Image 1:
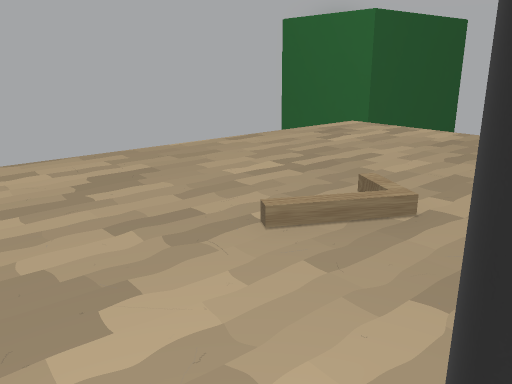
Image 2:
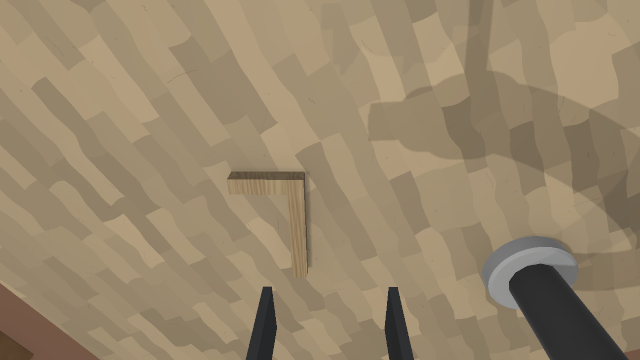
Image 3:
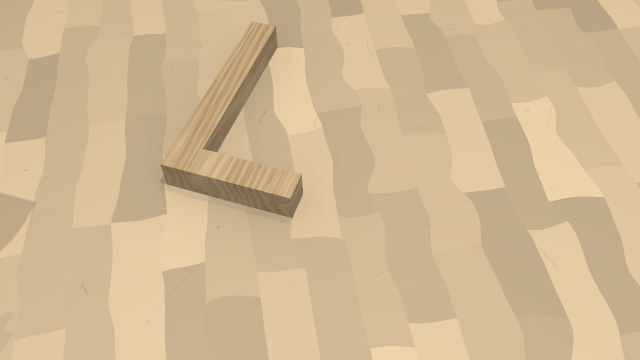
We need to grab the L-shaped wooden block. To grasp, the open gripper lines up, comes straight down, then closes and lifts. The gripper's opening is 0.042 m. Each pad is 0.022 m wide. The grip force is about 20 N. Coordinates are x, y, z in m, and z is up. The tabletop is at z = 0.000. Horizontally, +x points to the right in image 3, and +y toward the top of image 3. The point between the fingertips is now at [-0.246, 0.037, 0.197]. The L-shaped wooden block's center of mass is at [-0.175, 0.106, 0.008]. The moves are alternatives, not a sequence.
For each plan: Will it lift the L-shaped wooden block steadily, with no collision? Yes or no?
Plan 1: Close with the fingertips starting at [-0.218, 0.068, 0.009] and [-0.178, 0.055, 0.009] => No
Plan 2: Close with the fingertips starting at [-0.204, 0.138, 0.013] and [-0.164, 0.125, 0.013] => Yes
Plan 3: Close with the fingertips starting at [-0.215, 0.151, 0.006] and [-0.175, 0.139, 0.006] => No
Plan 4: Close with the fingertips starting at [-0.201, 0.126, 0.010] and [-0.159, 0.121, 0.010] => Yes
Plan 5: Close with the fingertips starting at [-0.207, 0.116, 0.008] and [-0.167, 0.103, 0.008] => Yes
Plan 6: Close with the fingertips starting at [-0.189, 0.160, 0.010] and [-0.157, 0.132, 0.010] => Yes
